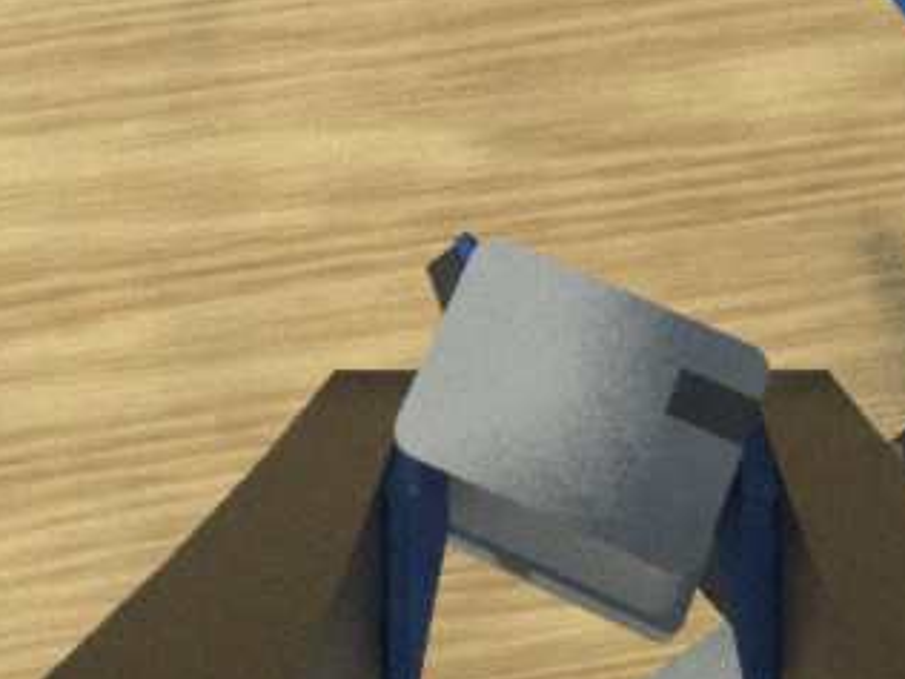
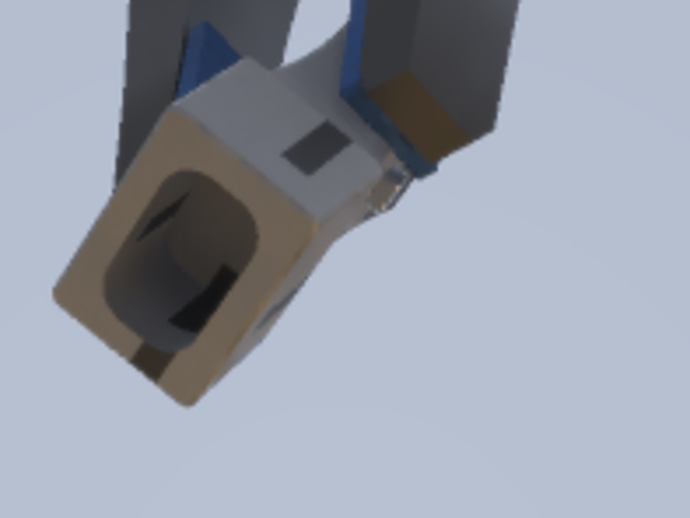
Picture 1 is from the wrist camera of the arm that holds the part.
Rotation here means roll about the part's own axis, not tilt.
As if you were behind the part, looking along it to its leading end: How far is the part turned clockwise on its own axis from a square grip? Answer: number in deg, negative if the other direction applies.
23
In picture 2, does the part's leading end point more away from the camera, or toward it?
toward
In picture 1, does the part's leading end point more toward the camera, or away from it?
away
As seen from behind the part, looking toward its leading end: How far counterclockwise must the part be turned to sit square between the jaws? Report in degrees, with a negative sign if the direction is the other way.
23
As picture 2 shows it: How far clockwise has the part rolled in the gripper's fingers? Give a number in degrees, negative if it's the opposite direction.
-23
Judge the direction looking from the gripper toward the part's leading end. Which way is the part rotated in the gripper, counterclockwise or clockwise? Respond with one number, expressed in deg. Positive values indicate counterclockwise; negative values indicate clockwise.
-23
